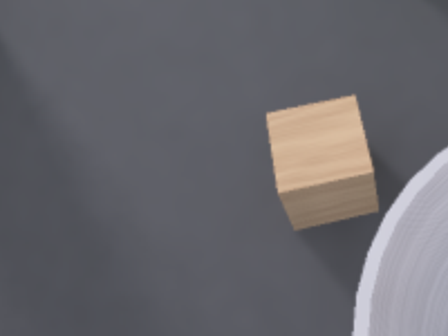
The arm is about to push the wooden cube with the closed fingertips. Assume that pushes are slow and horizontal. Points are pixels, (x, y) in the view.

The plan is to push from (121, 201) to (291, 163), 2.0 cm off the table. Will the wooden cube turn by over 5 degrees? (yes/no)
no

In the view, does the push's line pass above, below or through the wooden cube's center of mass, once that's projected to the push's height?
Through it

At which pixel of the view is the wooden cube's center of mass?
(324, 163)

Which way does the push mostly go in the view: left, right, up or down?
right
